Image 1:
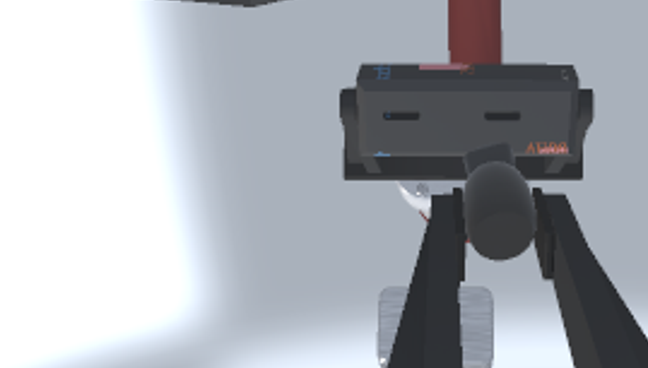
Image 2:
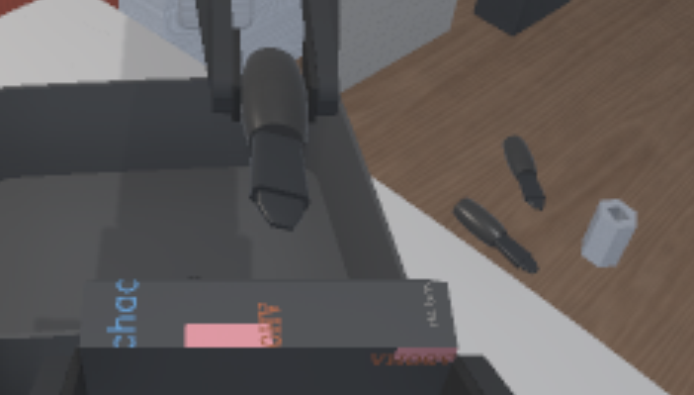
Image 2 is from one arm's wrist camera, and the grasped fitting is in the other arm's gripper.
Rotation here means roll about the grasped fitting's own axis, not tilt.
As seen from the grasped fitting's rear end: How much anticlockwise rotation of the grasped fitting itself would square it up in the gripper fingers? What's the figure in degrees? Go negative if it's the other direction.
-16
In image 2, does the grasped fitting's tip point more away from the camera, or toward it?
Toward
